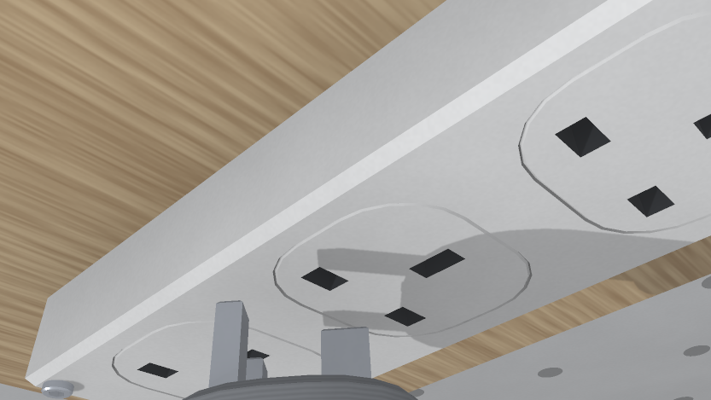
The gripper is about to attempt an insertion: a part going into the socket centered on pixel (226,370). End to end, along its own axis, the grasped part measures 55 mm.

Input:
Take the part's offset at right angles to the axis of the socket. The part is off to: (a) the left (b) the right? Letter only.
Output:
b
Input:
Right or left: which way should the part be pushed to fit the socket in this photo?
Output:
It should be pushed to the left.
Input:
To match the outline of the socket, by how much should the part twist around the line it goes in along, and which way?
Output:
Anticlockwise, 42°.
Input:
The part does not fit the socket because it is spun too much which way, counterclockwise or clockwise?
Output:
clockwise
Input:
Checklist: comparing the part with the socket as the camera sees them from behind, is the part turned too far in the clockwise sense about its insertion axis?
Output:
Yes
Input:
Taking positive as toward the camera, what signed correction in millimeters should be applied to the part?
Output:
-39.4 mm
